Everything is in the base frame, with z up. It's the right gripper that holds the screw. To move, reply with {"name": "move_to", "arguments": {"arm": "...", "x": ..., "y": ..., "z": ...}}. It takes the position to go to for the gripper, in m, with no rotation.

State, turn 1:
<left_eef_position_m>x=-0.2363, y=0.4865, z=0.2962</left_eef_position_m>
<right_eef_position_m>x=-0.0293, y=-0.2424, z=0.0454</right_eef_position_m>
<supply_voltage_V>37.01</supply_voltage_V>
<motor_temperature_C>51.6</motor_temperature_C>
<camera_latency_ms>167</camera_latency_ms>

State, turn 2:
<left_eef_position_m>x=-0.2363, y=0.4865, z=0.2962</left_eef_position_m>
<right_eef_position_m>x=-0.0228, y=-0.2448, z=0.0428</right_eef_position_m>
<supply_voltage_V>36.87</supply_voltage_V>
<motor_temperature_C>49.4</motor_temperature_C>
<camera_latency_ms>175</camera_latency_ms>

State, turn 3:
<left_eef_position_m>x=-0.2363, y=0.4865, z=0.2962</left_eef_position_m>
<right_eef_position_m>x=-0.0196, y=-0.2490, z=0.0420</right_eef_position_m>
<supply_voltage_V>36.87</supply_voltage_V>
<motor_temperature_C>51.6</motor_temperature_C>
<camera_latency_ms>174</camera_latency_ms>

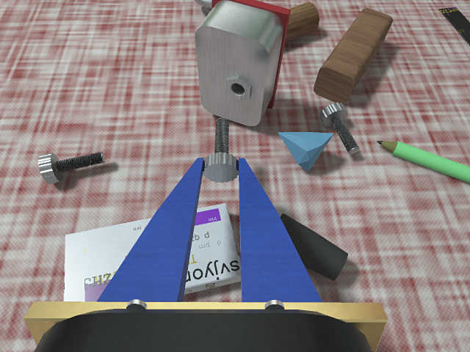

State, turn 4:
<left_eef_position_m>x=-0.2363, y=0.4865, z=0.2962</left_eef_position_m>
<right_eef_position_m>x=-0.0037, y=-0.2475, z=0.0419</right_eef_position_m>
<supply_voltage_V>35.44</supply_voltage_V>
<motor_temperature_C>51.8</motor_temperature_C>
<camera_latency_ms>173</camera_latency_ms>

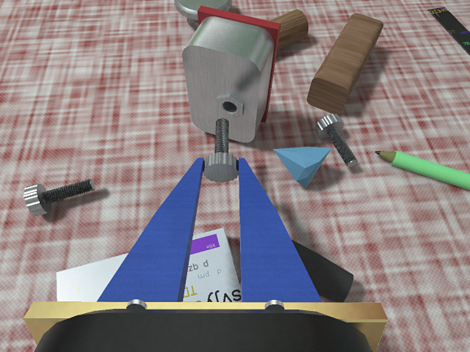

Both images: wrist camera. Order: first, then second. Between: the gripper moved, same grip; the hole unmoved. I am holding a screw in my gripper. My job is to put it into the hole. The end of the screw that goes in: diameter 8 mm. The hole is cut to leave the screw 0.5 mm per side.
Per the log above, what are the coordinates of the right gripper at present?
x=-0.0037, y=-0.2475, z=0.0419
